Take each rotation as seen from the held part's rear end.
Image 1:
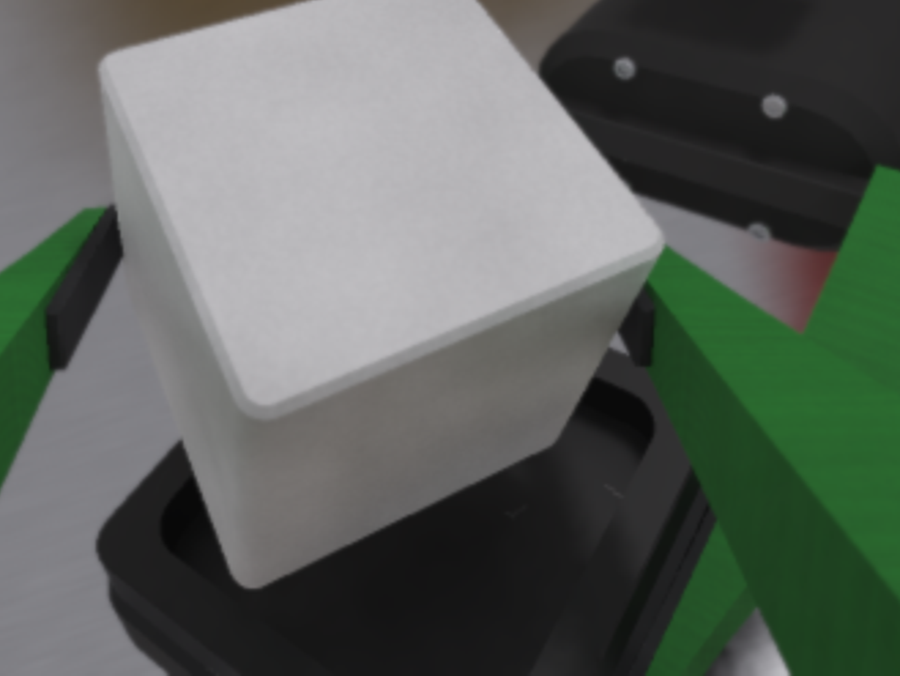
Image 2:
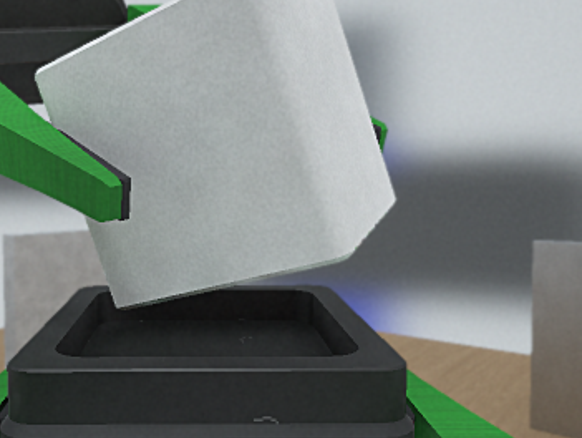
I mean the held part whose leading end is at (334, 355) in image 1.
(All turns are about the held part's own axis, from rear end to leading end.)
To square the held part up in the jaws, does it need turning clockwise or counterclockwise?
Clockwise
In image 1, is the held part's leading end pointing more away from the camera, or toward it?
Away
